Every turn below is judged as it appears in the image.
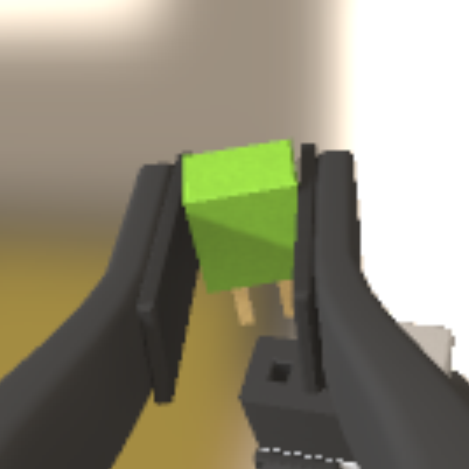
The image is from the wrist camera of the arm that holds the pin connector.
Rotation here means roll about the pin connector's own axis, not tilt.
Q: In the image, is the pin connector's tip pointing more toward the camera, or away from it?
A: Away
